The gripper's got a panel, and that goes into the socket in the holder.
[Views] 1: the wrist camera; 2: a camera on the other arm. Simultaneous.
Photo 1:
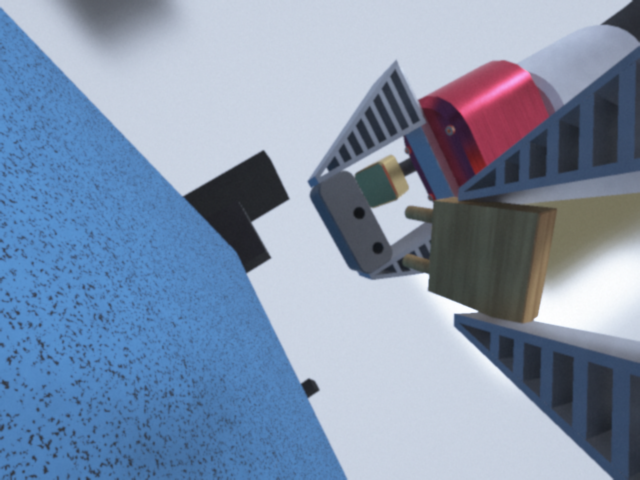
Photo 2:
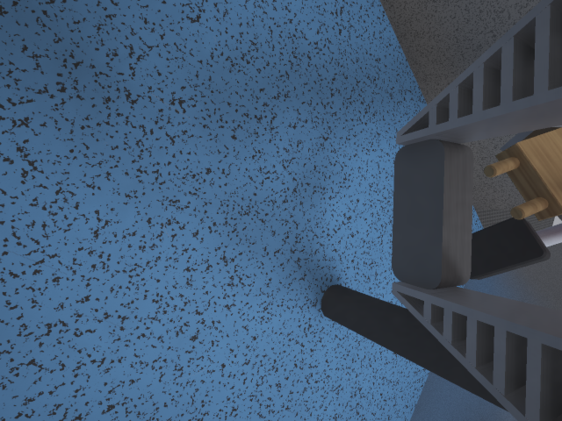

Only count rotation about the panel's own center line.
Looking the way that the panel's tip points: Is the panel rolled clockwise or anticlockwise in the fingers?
anticlockwise

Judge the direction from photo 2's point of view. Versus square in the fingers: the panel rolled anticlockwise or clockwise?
clockwise
